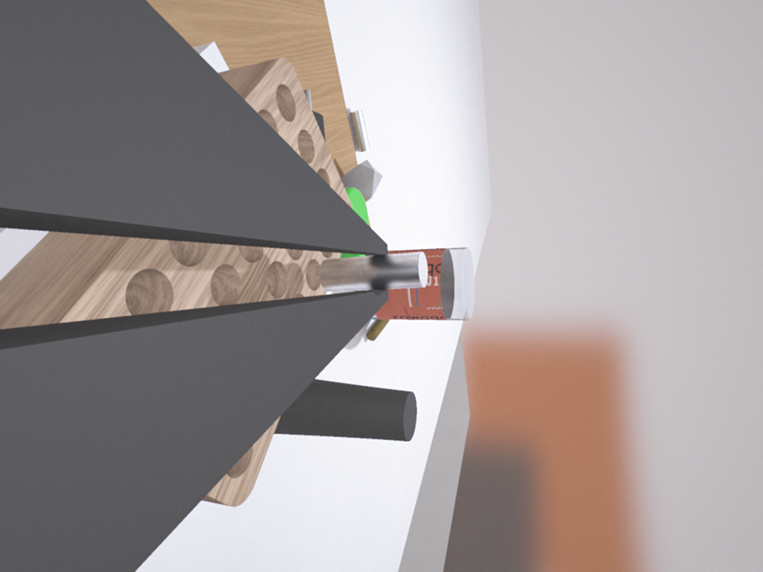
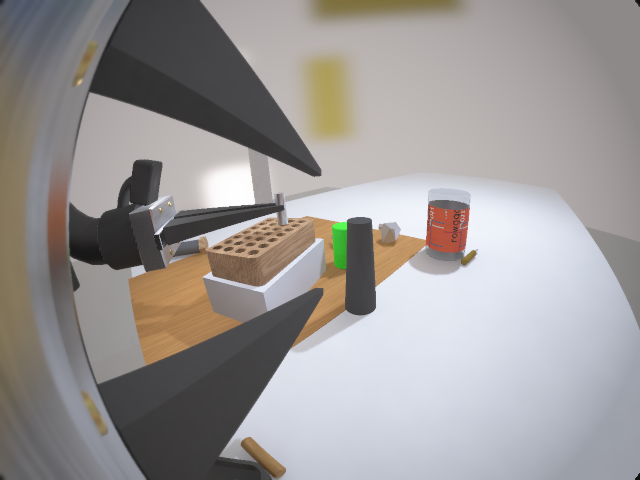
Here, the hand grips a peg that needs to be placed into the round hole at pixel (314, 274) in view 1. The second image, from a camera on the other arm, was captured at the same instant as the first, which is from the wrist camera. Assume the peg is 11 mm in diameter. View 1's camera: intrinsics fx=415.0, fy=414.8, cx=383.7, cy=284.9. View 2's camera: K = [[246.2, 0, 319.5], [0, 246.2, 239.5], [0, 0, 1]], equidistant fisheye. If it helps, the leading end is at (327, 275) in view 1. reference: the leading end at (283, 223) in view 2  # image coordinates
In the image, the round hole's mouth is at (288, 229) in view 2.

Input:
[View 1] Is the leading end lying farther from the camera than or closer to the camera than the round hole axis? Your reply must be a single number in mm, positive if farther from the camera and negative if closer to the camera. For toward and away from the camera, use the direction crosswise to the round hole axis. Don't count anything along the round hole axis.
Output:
-5.5
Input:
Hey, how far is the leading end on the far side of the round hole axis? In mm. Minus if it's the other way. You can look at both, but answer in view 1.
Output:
-5.5
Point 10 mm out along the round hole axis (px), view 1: (339, 274)
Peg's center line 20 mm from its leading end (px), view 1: (383, 272)
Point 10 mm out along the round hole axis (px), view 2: (287, 221)
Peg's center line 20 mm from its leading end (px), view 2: (280, 205)
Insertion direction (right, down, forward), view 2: [0.08, 0.93, 0.35]
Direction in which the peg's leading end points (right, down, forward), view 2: [0.09, 0.94, 0.32]
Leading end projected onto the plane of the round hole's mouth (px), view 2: (283, 230)
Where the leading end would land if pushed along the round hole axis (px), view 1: (306, 276)
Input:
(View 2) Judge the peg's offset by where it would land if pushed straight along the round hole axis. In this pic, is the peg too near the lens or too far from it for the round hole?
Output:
Too near
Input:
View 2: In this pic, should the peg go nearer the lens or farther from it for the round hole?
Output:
Farther
